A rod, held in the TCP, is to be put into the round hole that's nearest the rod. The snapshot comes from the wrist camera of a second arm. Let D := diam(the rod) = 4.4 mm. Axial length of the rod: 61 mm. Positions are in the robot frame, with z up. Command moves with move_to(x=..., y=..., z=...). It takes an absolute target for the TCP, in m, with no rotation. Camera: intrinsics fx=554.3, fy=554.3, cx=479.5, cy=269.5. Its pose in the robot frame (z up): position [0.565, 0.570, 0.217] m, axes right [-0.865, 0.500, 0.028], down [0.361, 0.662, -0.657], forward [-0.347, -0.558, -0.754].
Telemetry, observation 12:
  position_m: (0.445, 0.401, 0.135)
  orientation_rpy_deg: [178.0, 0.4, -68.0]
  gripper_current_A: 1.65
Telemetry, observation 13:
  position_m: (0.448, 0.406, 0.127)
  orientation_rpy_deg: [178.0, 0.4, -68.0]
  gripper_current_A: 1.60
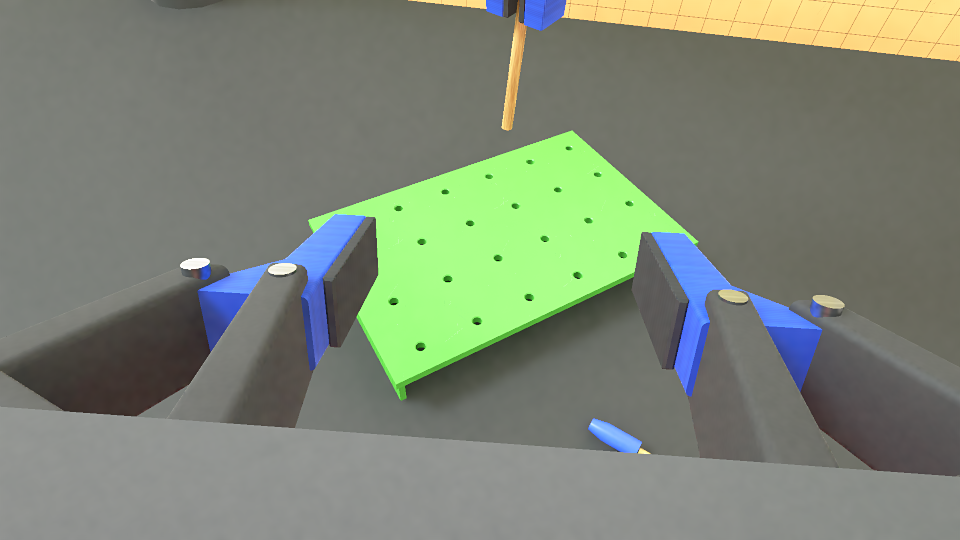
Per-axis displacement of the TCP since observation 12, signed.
(0.003, 0.005, -0.008)
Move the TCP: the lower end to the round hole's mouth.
move_to(x=0.447, y=0.406, z=0.045)
